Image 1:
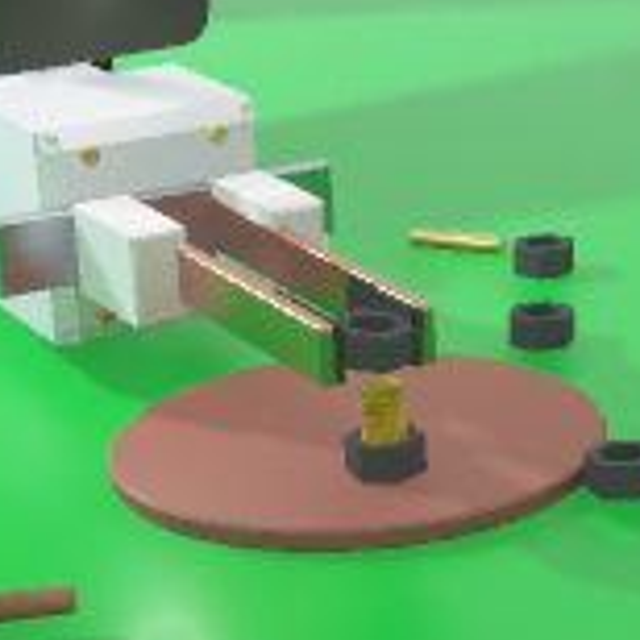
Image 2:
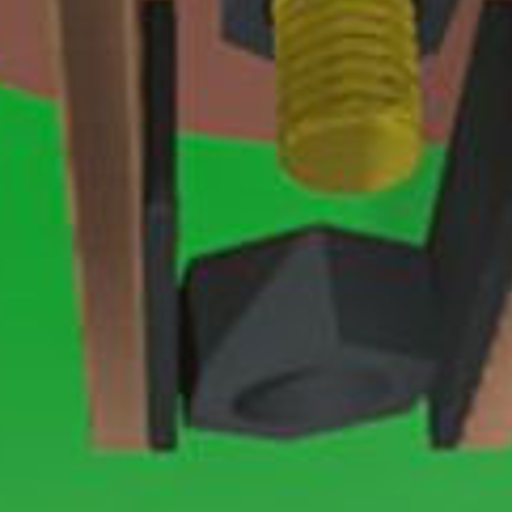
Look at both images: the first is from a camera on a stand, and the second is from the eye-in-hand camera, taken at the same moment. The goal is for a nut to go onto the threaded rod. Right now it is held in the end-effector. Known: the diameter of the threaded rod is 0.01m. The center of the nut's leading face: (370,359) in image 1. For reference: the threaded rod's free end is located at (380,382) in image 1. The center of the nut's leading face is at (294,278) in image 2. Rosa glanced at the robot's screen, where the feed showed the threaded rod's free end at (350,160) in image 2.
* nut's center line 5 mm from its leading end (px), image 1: (371,338)
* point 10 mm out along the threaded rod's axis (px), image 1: (378,340)
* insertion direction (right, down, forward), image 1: [0.01, 0.94, 0.35]
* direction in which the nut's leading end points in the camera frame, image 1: [-0.12, 0.92, 0.36]
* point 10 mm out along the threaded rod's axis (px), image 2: (358,291)
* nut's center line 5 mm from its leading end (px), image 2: (304,347)
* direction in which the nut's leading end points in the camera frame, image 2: [-0.12, -0.94, 0.33]
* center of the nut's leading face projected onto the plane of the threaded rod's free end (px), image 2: (290,186)
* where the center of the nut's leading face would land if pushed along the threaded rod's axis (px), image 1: (372,390)
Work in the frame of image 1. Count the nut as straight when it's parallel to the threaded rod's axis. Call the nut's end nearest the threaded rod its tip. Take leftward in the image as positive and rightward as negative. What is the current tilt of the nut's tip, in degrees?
7.6°
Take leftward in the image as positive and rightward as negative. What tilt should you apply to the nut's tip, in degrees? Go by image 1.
-7.6°
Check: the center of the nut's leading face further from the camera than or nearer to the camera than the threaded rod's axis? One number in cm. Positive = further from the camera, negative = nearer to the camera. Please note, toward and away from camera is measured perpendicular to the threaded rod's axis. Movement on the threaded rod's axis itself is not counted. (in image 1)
-0.47
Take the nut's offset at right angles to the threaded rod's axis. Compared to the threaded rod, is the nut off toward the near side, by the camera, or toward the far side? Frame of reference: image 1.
Toward the near side, 4.7 mm.
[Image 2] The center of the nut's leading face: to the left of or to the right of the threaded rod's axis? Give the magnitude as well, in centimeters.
0.42 cm left
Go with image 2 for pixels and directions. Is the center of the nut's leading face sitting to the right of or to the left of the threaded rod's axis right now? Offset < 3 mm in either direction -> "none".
left
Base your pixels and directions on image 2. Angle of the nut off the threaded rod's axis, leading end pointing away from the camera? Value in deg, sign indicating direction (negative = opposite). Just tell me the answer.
-5.7
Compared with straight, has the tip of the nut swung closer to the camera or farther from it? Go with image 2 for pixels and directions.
closer
